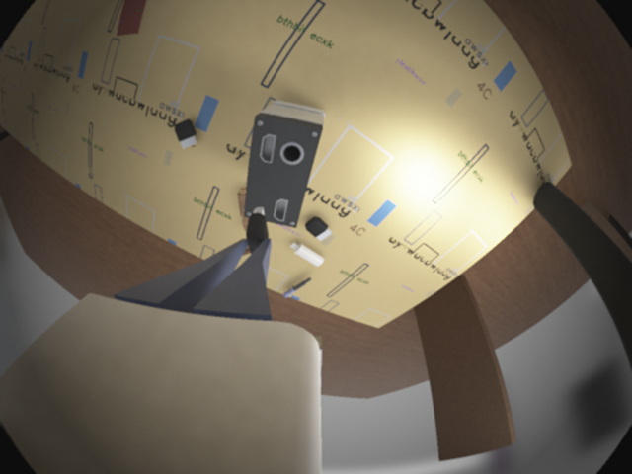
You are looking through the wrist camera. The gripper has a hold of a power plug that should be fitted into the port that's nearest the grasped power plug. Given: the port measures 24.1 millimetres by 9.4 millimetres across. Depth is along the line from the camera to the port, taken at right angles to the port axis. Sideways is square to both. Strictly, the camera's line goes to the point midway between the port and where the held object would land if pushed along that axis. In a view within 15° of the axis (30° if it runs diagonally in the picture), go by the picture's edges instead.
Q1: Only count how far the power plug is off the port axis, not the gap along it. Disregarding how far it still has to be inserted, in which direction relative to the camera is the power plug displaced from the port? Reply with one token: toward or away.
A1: toward
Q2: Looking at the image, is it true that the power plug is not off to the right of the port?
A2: Yes
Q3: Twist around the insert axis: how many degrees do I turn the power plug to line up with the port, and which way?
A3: 14.3°, clockwise
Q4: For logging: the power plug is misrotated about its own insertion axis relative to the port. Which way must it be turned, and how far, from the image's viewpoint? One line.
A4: clockwise 14.3 degrees
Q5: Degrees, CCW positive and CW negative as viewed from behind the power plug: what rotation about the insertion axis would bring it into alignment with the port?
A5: -14.3°
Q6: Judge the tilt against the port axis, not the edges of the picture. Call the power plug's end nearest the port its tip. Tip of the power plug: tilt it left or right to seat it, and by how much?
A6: Right by 8.9°
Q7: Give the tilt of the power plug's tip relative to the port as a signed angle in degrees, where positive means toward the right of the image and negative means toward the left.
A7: -8.9°
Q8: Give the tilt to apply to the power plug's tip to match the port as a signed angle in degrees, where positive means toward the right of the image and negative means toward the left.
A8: +8.9°
